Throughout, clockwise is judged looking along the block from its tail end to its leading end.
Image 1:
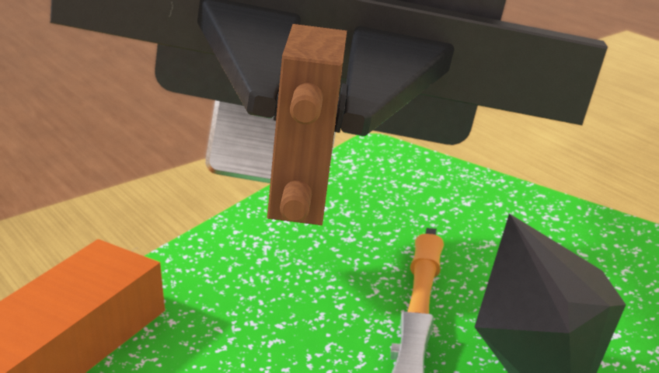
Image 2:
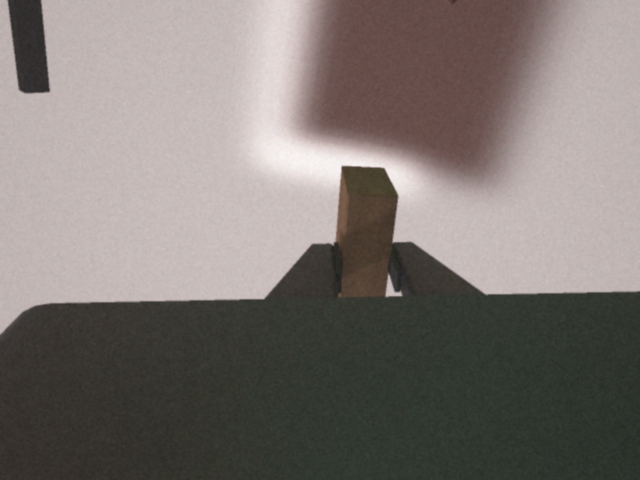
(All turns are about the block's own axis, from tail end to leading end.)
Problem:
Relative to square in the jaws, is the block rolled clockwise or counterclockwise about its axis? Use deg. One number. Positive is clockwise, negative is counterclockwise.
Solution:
4
